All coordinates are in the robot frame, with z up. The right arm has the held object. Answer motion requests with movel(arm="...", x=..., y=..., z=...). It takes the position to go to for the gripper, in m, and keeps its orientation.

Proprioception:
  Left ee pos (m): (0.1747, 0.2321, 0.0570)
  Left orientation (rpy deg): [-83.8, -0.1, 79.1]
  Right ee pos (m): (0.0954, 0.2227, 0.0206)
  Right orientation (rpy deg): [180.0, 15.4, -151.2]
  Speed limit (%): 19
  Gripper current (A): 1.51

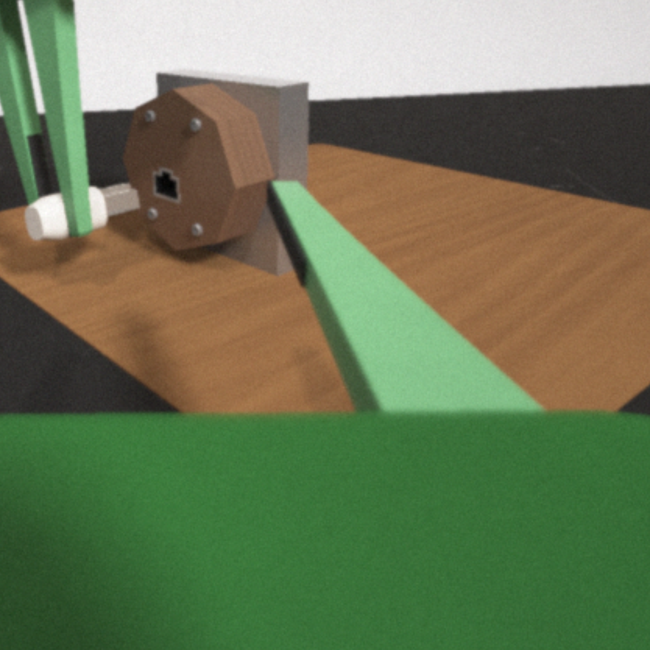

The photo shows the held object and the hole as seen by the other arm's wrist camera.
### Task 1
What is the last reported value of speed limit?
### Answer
19%
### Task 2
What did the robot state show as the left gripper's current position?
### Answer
(0.1747, 0.2321, 0.0570)
